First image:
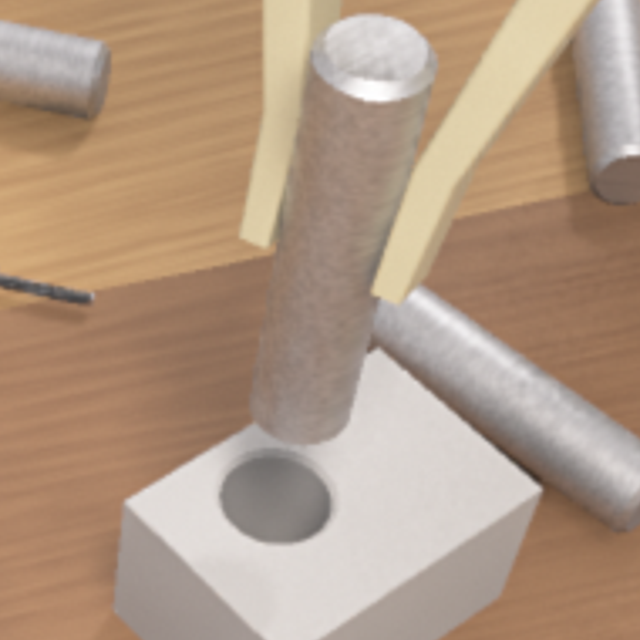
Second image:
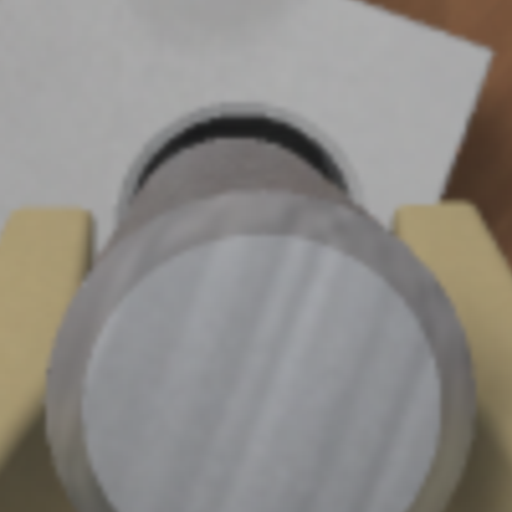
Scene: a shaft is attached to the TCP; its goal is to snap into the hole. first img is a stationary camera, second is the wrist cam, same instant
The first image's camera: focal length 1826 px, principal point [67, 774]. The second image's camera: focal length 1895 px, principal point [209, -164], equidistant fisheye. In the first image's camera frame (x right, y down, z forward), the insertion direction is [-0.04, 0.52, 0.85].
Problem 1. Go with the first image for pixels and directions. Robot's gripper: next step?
It's lined up and straight, so slide it straight in.
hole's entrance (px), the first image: [276, 496]
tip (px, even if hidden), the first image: [298, 412]
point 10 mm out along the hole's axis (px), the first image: [283, 464]
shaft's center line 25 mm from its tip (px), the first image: [318, 320]
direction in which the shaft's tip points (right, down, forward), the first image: [-0.04, 0.52, 0.85]
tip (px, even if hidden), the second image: [235, 248]
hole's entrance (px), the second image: [241, 228]
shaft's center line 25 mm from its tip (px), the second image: [240, 277]
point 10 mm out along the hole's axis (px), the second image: [243, 236]
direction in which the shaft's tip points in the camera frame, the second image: [0.00, 0.13, 0.99]
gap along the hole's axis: 26.3 mm
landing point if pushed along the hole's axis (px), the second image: [232, 226]
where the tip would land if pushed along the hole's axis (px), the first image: [280, 498]
